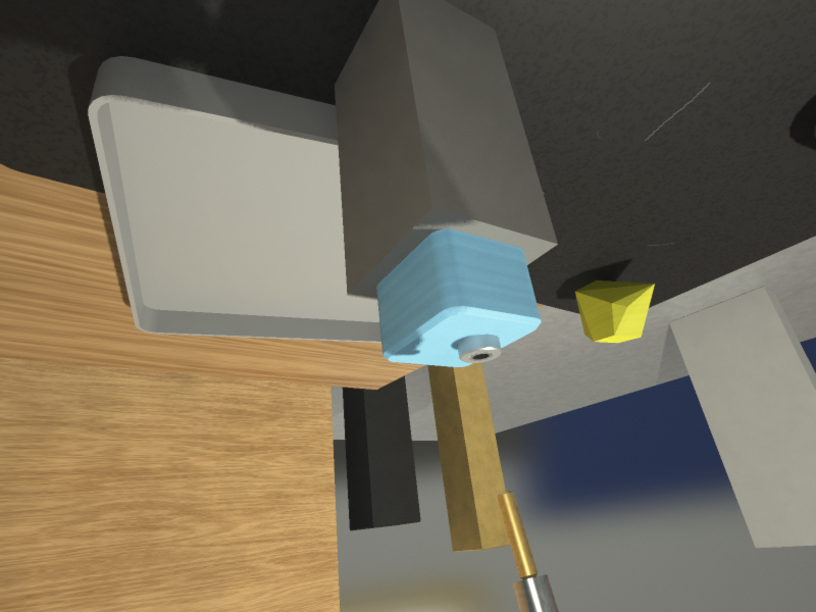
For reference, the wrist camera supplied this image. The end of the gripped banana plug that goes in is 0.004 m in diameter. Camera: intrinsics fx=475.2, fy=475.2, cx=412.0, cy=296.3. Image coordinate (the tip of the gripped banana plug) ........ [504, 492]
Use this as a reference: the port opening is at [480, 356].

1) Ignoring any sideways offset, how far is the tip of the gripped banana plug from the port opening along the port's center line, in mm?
33 mm
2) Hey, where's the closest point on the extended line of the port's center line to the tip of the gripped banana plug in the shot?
[506, 491]
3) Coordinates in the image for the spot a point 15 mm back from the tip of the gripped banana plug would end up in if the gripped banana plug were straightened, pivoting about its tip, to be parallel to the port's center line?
[517, 564]
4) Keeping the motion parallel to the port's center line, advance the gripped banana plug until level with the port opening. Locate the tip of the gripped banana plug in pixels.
[480, 361]
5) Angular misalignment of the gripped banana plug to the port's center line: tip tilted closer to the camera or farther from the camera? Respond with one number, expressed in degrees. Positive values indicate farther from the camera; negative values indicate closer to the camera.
6
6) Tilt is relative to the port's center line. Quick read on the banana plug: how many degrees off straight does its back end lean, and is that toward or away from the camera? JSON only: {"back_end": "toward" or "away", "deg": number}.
{"back_end": "toward", "deg": 6}
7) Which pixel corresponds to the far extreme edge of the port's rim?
[481, 359]
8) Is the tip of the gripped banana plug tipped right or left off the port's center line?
Left
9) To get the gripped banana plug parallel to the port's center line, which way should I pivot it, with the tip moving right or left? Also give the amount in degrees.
6 degrees right
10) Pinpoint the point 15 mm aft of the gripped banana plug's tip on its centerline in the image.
[525, 563]
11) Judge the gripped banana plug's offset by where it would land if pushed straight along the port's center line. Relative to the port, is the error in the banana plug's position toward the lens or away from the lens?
Away from the lens
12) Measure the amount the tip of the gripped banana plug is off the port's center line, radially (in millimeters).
4
